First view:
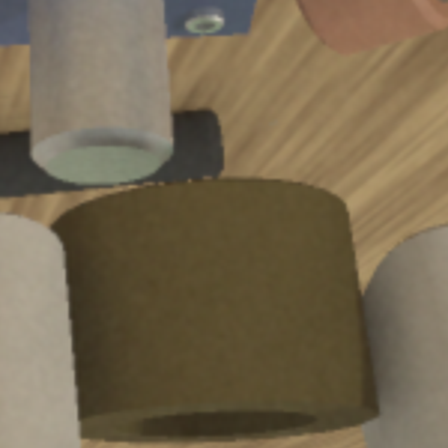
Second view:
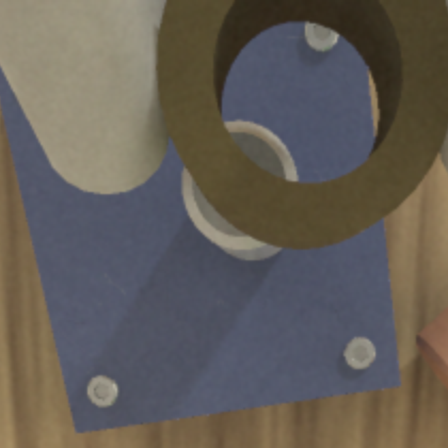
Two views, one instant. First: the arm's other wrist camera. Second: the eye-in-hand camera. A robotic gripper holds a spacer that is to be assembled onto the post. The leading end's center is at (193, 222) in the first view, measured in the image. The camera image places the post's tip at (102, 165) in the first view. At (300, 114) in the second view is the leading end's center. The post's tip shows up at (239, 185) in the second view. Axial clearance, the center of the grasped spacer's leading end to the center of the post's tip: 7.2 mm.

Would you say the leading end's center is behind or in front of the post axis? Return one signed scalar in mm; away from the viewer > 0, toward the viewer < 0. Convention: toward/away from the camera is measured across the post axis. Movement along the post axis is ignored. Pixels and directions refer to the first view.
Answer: -4.3

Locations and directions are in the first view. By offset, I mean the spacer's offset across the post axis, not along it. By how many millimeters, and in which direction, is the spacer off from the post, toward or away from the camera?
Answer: 4.3 mm toward the camera

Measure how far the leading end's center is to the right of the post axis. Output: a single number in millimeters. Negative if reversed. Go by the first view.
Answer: +7.8

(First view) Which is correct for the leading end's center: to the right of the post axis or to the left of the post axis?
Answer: right
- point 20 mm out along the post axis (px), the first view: (111, 380)
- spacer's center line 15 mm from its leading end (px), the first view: (212, 397)
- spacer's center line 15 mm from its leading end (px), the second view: (307, 82)
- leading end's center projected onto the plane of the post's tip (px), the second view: (300, 128)
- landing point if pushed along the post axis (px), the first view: (188, 145)

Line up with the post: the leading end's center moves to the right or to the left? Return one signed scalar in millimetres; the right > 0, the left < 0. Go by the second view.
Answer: -6.9

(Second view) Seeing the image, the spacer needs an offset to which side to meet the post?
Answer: The left
